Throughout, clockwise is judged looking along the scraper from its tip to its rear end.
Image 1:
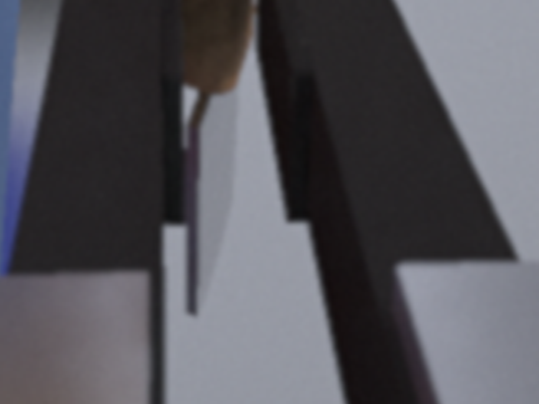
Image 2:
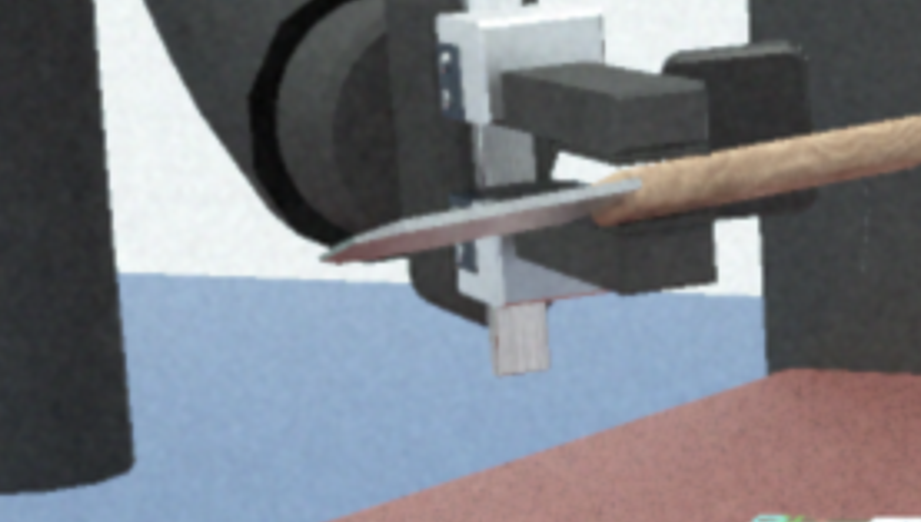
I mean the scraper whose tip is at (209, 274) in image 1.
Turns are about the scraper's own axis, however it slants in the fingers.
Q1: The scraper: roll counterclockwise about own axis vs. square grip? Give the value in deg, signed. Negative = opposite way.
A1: 19
